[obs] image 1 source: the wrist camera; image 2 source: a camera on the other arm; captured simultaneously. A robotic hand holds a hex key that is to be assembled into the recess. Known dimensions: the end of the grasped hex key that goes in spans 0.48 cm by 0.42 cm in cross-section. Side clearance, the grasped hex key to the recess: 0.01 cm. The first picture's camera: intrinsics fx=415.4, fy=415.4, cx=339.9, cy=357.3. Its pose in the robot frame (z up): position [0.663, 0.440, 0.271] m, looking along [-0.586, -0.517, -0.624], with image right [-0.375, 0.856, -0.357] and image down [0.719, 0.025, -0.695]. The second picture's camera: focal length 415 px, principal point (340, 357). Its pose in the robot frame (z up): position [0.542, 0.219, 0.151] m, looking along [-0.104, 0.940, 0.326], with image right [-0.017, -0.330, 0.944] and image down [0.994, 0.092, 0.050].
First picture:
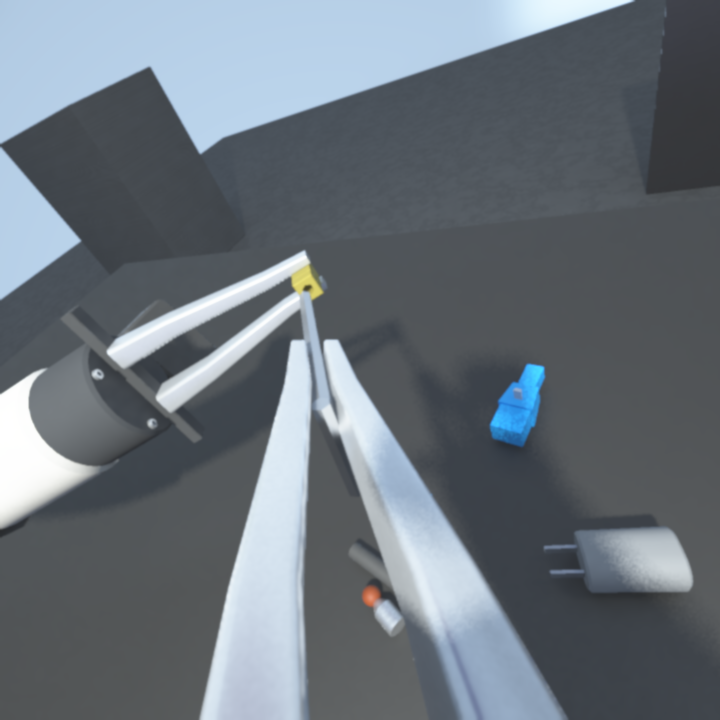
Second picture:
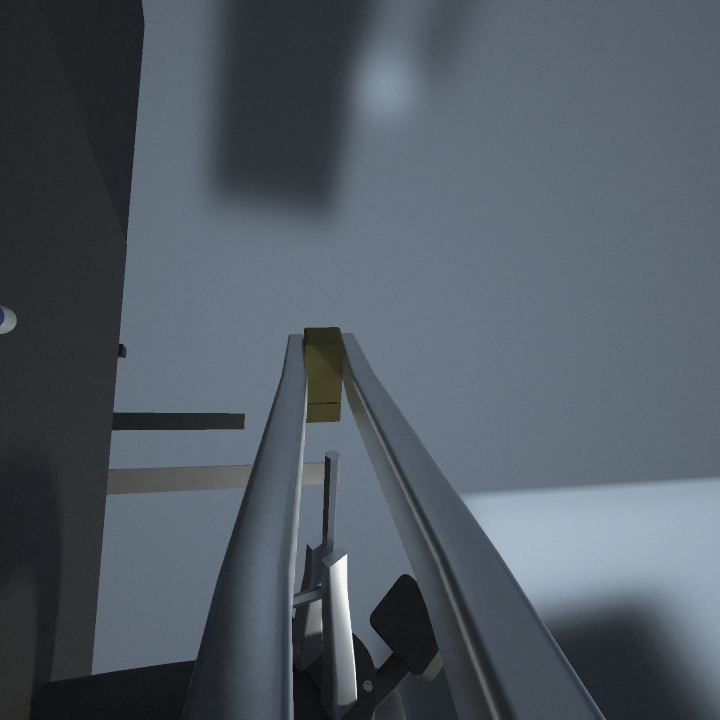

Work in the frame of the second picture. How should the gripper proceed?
Turn the hex key 13° counterclockwise, as seen from its tail end. Shift the hex key 3.7 mm left. Then push it straight in.
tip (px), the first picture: (305, 296)
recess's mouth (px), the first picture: (308, 289)
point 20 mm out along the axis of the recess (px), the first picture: (311, 307)
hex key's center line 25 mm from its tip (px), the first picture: (309, 322)
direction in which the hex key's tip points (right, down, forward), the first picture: [-0.13, -0.47, 0.87]
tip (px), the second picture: (332, 454)
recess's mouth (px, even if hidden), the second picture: (321, 413)
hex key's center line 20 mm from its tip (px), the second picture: (330, 498)
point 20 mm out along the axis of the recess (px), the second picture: (320, 462)
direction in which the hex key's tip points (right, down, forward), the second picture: [0.04, -0.86, -0.51]
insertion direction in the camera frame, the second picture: [0.04, -0.86, -0.51]
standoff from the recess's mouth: 16.4 mm
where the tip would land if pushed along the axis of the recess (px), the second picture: (334, 413)
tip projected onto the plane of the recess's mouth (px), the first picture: (302, 283)
